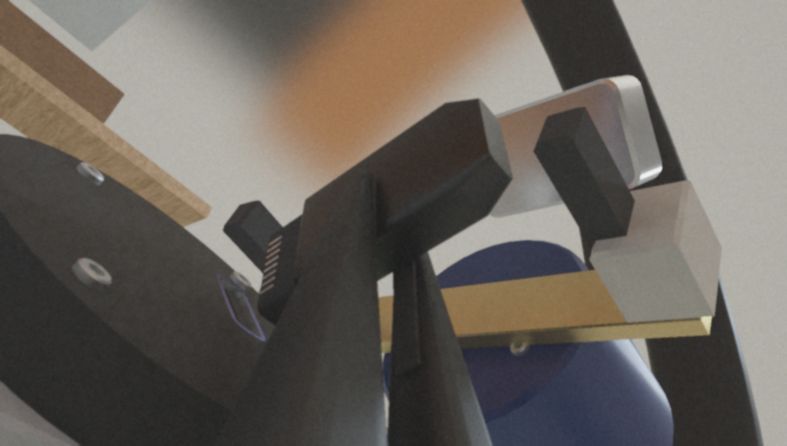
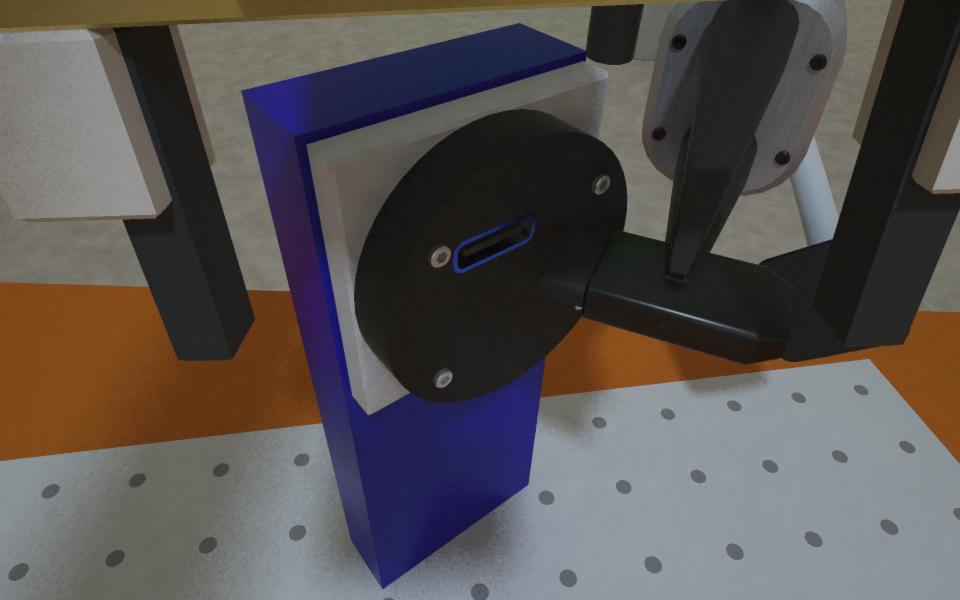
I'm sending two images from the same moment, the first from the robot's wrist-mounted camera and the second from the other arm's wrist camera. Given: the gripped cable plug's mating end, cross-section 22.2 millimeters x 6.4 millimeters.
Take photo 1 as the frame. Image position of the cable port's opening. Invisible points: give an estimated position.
(239, 305)
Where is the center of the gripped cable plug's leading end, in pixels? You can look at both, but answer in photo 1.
(274, 278)
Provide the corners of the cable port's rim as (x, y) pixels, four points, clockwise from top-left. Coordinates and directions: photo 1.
(217, 275), (241, 291), (263, 340), (237, 322)
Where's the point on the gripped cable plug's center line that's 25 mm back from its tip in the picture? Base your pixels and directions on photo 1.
(373, 215)
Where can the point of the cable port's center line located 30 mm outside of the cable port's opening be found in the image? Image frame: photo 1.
(336, 197)
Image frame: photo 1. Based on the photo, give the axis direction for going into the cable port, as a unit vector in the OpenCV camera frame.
[-0.67, 0.74, 0.00]
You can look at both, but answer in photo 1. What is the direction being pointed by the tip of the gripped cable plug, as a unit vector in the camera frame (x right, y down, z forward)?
[-0.78, 0.49, 0.40]
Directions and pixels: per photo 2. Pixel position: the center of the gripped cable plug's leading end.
(553, 259)
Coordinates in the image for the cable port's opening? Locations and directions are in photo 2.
(495, 242)
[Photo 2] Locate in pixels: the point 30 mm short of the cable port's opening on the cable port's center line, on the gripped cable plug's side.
(587, 312)
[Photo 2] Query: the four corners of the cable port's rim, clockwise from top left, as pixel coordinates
(457, 248), (532, 214), (530, 237), (457, 271)
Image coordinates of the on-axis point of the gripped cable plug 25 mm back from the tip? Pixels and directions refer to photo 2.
(660, 288)
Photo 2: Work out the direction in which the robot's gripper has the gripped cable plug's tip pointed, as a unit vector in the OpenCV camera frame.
[-0.91, -0.27, 0.30]
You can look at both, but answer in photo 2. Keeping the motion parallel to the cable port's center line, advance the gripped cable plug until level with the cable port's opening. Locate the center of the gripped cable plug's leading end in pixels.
(523, 237)
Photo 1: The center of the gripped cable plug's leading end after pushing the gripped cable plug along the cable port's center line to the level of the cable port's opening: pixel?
(238, 319)
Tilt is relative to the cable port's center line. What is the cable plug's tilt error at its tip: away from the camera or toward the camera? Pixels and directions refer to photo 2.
The tip is off by 20° toward the camera.
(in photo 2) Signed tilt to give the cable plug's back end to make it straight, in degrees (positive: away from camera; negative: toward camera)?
-20°
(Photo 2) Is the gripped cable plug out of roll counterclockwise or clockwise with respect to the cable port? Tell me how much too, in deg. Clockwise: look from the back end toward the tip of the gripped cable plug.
0 deg
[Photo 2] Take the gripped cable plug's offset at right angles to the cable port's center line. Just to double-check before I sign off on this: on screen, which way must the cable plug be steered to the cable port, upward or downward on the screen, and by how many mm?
Downward, 4.9 mm
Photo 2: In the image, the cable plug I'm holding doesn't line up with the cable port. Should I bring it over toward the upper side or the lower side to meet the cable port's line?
lower
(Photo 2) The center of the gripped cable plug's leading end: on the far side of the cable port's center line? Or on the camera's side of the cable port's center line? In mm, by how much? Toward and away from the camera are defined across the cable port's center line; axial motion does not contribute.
7.9 mm to the far side
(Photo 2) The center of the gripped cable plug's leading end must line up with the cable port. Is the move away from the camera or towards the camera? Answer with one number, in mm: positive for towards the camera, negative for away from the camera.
+7.9
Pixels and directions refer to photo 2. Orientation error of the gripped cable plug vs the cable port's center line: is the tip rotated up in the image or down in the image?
down
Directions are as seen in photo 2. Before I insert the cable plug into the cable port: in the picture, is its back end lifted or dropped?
Lifted
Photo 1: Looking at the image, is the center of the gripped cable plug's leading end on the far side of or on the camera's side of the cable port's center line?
camera's side
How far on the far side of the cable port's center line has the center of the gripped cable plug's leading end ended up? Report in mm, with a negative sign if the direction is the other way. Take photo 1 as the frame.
-9.1
